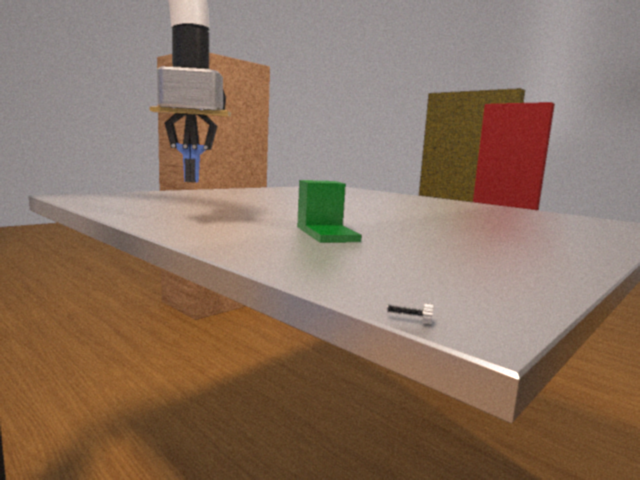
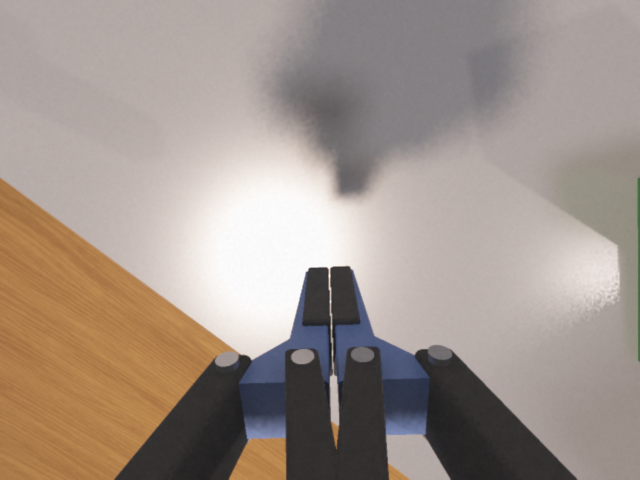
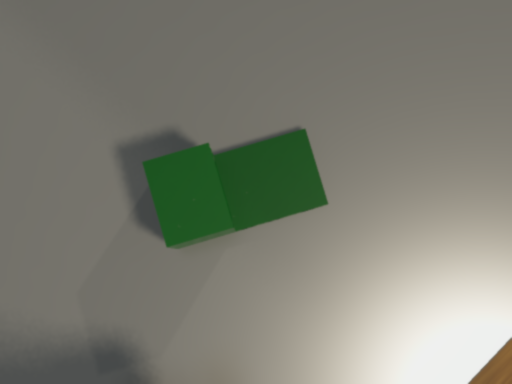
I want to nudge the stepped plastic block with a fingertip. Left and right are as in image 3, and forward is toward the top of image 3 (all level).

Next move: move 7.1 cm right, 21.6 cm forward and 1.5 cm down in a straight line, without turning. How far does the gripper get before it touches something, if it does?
All the way
